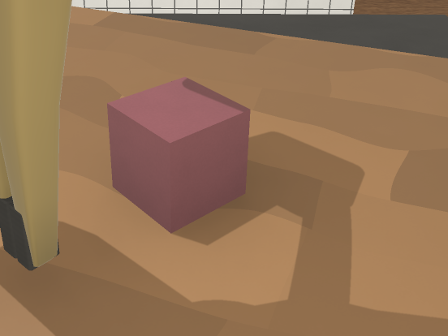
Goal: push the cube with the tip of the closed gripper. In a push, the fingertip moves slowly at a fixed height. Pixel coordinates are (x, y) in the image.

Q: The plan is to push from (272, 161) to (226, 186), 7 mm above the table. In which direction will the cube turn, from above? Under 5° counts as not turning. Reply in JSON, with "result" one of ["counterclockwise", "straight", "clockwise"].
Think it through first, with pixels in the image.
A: In the image, it goes mostly left.
The center of mass is at (178, 149). Projected to the push's height, it's at (178, 176).
The push's line passes below the center of mass.
Pushing left, below the center of mass, turns it clockwise.
Answer: {"result": "clockwise"}
